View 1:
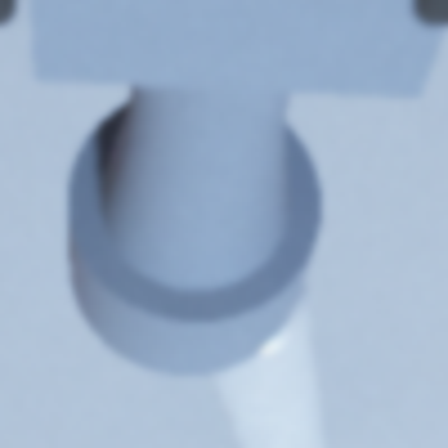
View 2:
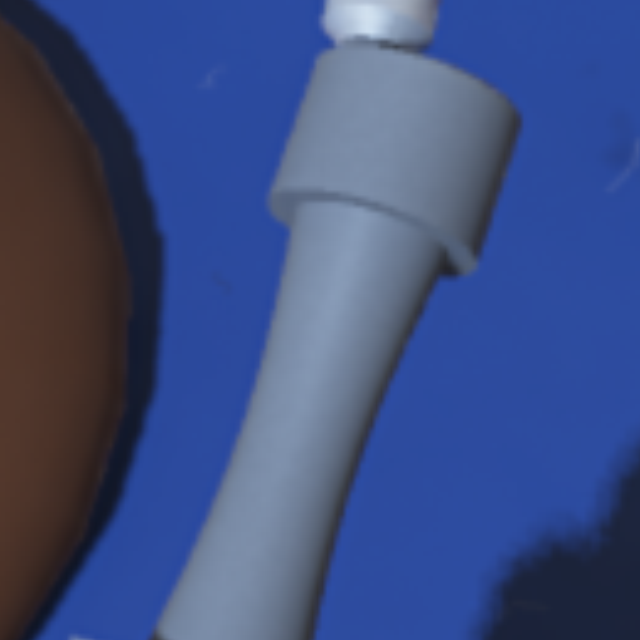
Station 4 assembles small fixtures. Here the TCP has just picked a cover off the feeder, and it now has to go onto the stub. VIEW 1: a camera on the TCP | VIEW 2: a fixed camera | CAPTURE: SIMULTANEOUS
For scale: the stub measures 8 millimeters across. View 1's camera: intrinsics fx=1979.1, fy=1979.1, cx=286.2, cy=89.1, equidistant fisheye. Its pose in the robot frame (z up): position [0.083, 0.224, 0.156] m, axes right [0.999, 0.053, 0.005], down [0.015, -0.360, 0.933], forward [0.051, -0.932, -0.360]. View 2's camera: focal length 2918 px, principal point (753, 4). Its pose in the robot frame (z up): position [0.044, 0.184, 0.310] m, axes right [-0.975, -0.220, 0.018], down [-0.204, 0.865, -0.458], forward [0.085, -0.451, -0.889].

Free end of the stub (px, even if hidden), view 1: (245, 291)
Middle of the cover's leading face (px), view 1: (186, 264)
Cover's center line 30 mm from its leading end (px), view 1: (213, 63)
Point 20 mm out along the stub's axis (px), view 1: (223, 197)
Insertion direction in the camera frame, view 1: [0.04, 0.36, 0.93]
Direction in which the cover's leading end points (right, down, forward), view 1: [-0.09, 0.42, 0.90]
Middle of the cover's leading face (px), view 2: (420, 90)
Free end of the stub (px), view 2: (373, 50)
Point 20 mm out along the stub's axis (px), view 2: (318, 310)
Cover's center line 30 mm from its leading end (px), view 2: (286, 488)
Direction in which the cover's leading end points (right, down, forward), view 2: [0.26, -0.89, 0.38]
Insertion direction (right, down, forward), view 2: [0.13, -0.88, 0.46]
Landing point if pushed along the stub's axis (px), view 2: (425, 65)
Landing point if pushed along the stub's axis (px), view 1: (189, 273)

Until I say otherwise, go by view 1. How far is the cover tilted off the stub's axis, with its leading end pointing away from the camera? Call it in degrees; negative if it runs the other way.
-2

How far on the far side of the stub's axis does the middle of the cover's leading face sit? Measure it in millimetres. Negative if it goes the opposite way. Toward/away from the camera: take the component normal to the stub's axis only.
2

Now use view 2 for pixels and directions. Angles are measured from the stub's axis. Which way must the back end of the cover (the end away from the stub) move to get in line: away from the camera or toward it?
Toward it

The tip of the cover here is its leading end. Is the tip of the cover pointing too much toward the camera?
Yes

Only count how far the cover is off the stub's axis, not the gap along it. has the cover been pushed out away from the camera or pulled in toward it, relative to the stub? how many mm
pushed out away from the camera, 1 mm

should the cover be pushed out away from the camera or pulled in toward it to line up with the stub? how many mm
pulled in toward the camera, 1 mm
